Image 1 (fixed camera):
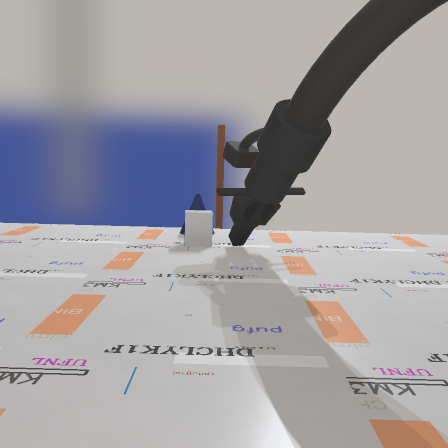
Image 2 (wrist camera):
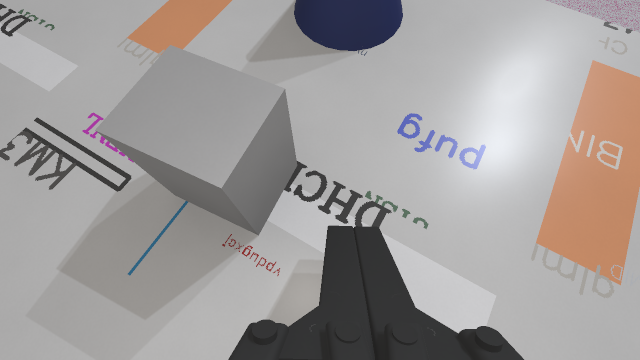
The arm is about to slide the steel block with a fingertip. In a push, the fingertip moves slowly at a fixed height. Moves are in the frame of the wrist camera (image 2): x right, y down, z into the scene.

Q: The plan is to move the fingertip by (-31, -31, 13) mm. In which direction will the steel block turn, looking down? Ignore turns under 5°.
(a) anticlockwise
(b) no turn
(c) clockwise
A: a
